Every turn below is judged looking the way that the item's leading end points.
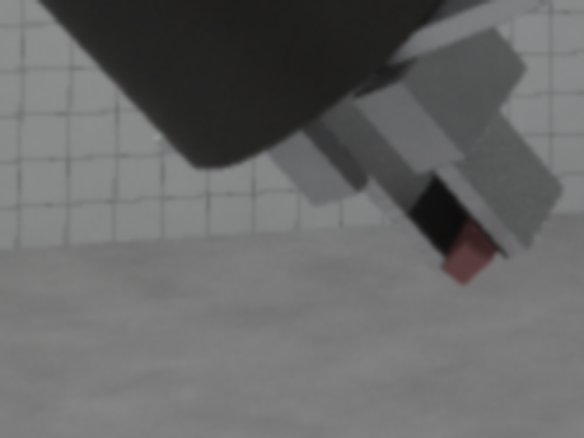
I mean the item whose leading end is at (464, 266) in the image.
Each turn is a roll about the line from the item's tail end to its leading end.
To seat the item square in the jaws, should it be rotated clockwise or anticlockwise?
anticlockwise
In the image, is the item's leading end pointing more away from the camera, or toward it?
toward
